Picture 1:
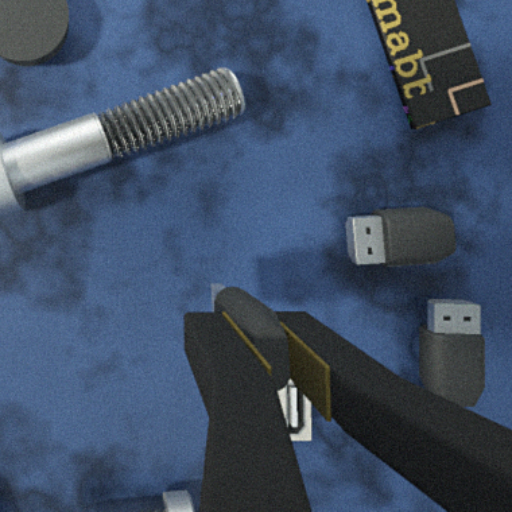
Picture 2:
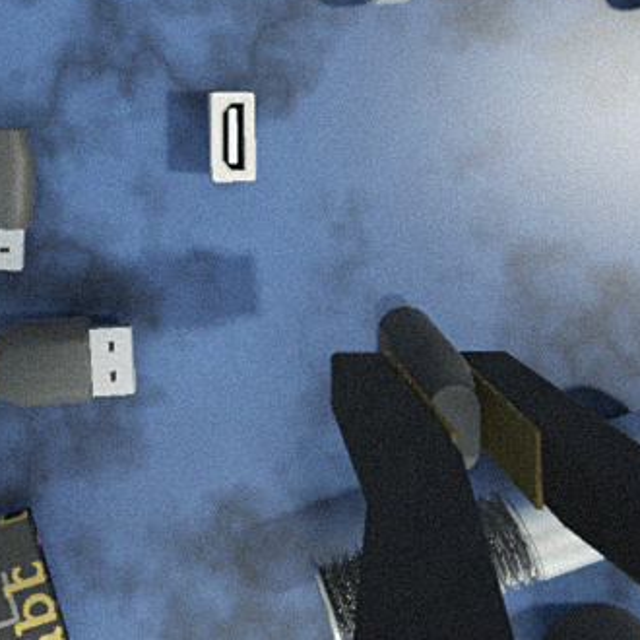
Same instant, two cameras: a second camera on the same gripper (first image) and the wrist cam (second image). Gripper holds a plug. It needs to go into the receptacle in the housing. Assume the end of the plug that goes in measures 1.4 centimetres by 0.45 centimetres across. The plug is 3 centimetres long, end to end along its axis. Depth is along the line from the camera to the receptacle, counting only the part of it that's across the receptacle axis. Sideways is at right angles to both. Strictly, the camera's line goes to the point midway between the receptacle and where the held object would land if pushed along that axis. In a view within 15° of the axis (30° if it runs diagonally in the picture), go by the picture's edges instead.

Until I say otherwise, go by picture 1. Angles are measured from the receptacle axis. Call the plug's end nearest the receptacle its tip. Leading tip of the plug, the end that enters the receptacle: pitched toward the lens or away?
Away
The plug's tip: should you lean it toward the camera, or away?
toward
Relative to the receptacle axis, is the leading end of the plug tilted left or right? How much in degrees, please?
4° left
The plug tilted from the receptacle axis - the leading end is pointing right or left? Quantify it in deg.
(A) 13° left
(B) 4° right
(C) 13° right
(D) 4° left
D
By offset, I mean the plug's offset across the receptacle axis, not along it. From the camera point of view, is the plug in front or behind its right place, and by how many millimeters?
In front, 44 mm
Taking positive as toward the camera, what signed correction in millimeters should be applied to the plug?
-44 mm
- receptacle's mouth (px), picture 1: [295, 408]
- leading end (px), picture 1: [220, 310]
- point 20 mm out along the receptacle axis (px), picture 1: [335, 458]
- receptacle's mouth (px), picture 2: [233, 136]
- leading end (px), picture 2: [387, 330]
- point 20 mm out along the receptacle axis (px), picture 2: [245, 146]
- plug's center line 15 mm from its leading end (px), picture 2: [416, 372]
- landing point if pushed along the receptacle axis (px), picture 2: [362, 303]
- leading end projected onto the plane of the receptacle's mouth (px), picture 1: [203, 290]
